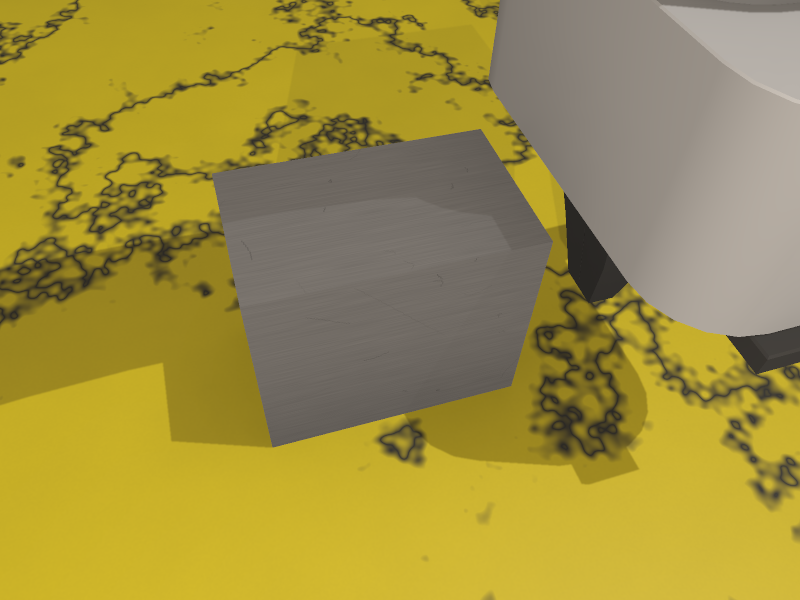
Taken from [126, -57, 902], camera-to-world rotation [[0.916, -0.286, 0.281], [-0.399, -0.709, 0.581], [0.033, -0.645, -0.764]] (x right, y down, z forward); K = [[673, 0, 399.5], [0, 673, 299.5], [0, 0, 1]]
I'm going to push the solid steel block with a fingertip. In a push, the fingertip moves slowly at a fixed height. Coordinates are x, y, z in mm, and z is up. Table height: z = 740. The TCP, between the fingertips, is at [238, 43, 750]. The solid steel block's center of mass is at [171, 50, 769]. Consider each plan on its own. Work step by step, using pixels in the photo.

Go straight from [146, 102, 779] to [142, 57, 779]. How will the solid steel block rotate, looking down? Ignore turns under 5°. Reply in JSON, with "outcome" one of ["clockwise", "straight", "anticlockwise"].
Center of mass: [375, 289]
Path: [228, 165] to [255, 279]
Looking along the push, its line passes 30 mm right of the center of mass.
Pushing on the right turns it counterclockwise.
Answer: {"outcome": "anticlockwise"}

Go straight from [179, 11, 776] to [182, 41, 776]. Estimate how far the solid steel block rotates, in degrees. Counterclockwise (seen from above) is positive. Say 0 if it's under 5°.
Center of mass: [375, 289]
Path: [475, 381] to [431, 284]
Looking along the push, its line passes 12 mm right of the center of mass.
Pushing on the right turns it counterclockwise.
Answer: 15

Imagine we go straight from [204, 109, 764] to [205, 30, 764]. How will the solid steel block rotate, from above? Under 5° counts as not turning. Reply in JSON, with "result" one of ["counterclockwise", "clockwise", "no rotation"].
Center of mass: [375, 289]
Path: [400, 148] to [523, 319]
Looking along the push, its line passes 34 mm left of the center of mass.
Pushing on the left turns it clockwise.
Answer: {"result": "clockwise"}
